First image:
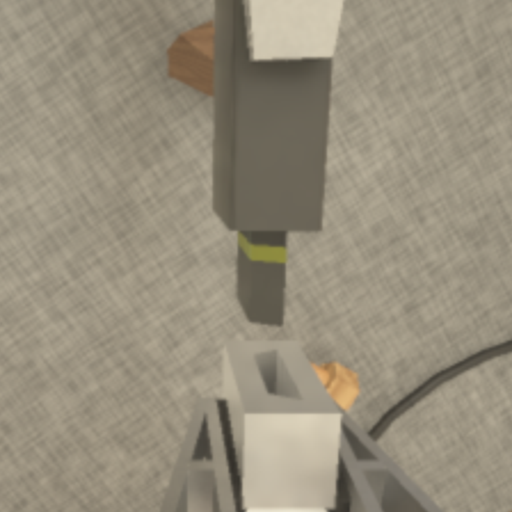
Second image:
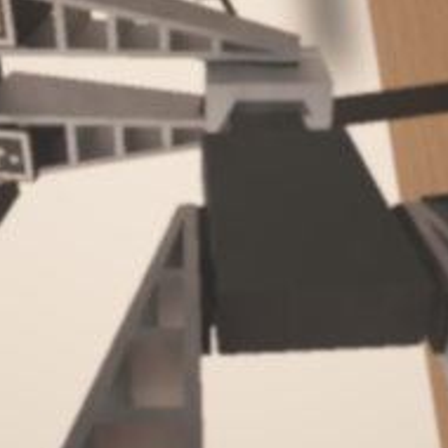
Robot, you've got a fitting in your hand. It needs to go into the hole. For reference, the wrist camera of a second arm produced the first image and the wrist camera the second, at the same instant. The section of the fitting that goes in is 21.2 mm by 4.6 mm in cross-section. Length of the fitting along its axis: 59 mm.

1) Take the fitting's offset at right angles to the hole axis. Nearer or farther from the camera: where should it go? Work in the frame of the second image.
farther

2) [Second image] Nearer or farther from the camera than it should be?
nearer

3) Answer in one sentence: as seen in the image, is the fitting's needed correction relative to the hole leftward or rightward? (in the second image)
Its needed correction is rightward.

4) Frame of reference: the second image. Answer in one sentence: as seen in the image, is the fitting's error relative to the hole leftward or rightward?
Its error is leftward.

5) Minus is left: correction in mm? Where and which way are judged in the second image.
2.0 mm

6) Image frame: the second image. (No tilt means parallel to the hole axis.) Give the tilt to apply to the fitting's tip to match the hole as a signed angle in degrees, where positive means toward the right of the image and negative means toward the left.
+3°

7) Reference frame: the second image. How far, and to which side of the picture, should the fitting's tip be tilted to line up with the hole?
3° to the right
